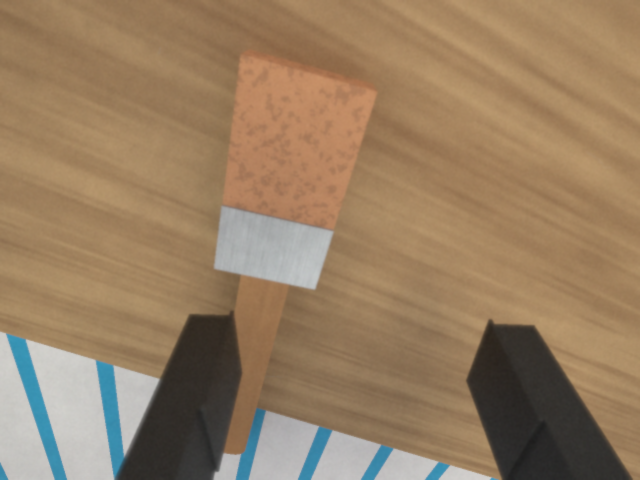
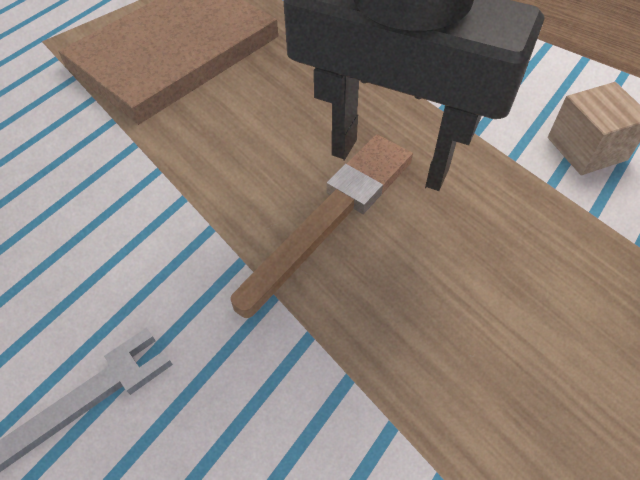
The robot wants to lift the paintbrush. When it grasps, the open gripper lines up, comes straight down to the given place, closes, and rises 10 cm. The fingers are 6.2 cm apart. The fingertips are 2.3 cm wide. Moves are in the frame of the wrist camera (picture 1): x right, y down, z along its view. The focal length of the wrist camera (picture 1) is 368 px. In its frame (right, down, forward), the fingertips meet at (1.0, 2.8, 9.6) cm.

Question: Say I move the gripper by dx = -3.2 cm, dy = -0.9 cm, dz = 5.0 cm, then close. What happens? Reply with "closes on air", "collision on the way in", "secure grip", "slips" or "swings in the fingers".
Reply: secure grip

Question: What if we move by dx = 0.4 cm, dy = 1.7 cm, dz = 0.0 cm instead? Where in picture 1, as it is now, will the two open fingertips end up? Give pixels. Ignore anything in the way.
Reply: (252, 410) and (489, 418)
